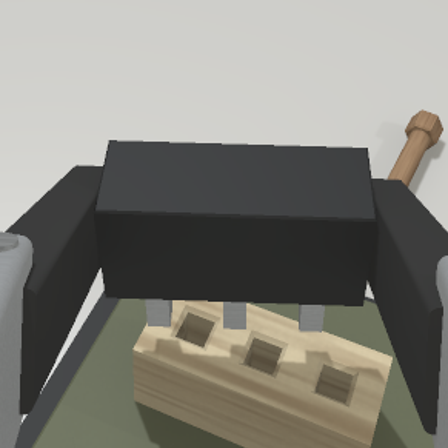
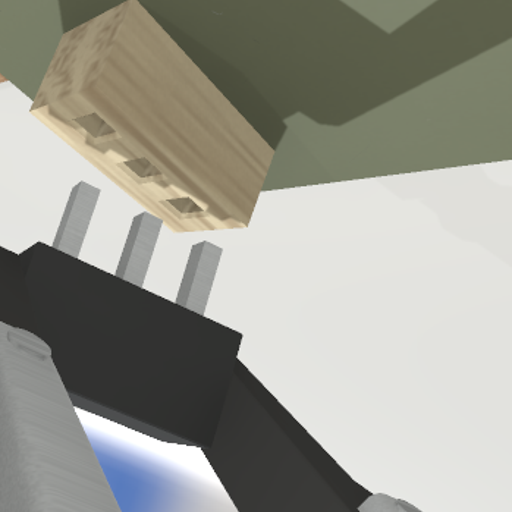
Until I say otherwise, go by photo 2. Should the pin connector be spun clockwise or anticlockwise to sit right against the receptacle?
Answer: clockwise
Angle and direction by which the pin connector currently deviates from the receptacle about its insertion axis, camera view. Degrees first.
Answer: 19° counterclockwise
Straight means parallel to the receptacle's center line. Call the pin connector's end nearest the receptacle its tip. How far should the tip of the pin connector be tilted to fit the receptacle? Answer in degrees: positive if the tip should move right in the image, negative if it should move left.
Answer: +3°
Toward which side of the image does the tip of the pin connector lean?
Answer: Left
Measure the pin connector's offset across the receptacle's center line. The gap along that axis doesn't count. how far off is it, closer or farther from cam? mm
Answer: farther, 3.7 mm
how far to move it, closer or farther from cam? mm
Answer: closer, 3.7 mm
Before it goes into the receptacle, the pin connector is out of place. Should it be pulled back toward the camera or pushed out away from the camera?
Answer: Pulled back
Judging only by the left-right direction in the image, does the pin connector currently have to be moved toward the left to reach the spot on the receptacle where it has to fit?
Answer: Yes
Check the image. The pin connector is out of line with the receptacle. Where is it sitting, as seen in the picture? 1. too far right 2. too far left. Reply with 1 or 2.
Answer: 1
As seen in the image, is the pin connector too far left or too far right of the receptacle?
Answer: Too far right
